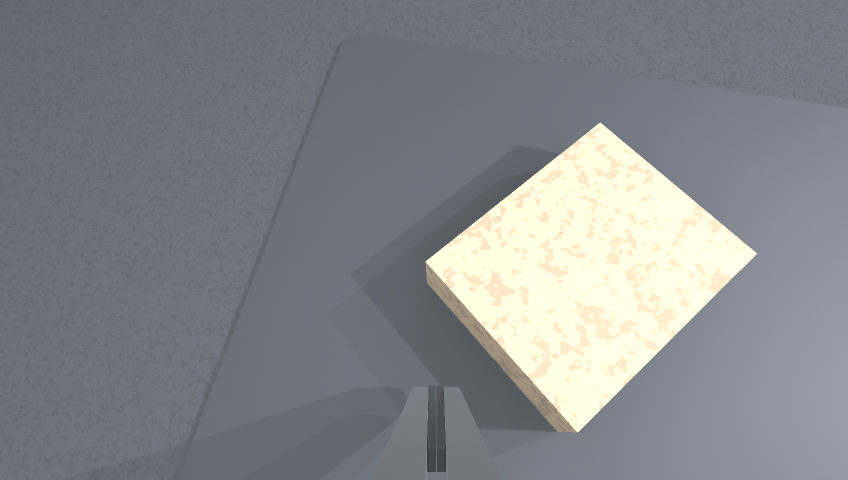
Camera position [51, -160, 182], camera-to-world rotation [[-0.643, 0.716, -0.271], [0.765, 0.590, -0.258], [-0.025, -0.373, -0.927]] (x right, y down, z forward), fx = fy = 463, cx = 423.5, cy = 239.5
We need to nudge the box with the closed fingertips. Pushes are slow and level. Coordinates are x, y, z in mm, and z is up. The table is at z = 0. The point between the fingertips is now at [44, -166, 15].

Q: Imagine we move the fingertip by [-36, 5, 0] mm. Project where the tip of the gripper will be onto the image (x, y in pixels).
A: [510, 324]

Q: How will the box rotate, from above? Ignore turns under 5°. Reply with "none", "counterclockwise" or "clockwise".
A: none

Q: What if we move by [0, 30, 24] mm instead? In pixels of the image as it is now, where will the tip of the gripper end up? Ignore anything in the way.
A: [519, 462]

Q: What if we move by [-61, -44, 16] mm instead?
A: [450, 180]

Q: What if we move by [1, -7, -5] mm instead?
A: [418, 385]

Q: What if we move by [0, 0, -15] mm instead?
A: [437, 396]

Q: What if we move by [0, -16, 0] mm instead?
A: [402, 365]
